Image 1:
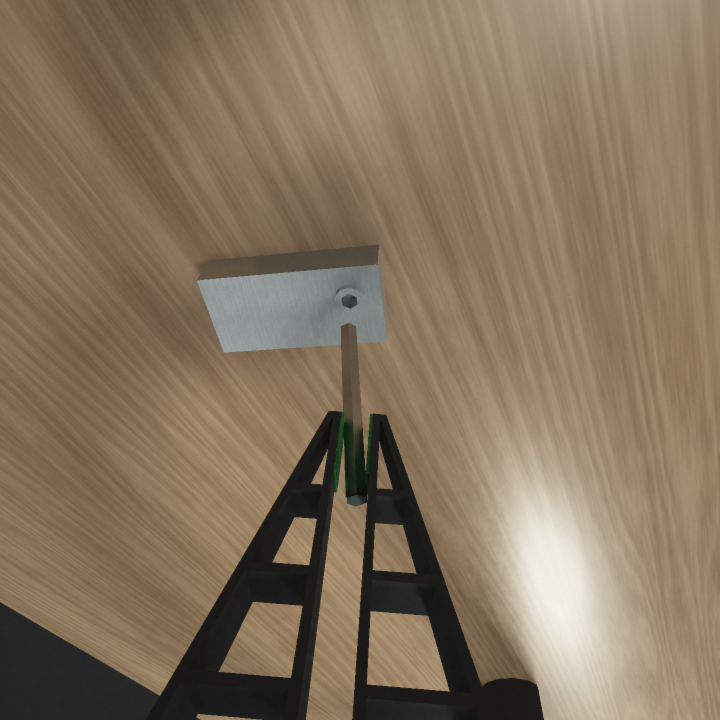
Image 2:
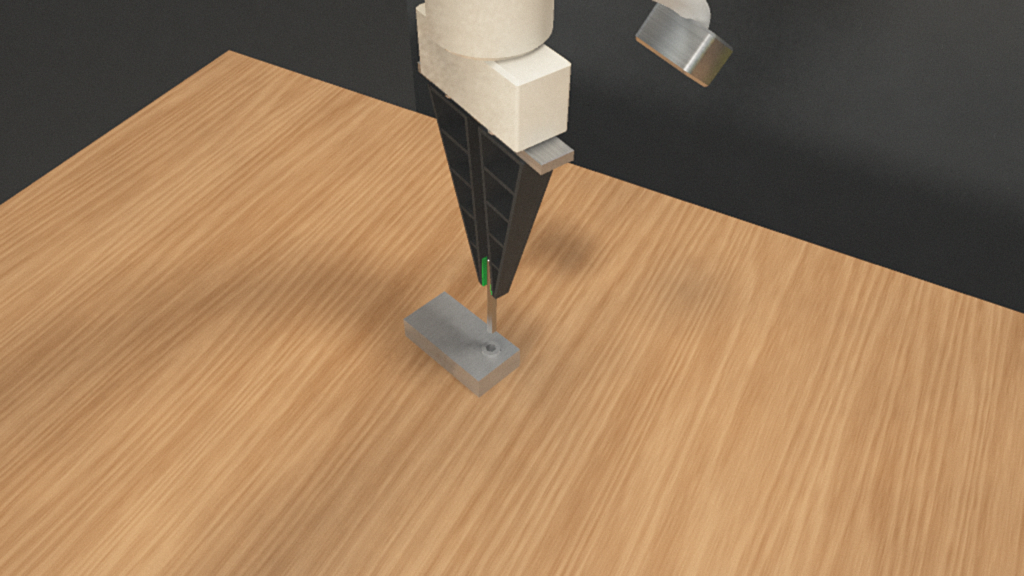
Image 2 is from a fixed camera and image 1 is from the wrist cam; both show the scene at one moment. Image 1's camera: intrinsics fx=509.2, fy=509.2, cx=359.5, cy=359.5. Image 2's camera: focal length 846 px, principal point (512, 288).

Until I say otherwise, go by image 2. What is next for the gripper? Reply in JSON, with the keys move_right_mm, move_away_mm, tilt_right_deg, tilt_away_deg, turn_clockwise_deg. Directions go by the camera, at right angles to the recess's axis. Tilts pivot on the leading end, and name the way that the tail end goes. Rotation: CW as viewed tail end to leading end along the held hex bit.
{"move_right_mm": -0.6, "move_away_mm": 0.9, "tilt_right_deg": -1, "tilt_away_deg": 7, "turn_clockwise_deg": -9}
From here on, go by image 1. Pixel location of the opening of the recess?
(349, 301)
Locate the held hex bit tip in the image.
(348, 329)
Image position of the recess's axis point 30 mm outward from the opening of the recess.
(341, 350)
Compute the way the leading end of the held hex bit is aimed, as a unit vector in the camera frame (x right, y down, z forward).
[-0.05, -0.67, 0.74]
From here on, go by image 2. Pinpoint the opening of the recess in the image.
(490, 347)
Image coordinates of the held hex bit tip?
(491, 329)
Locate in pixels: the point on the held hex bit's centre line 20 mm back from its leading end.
(491, 310)
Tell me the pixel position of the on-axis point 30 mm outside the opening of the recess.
(490, 314)
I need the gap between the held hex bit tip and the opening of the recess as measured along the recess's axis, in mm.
18
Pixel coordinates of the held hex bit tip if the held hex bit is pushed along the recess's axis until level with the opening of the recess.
(491, 349)
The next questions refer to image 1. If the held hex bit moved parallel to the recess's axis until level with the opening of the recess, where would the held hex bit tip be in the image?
(352, 301)
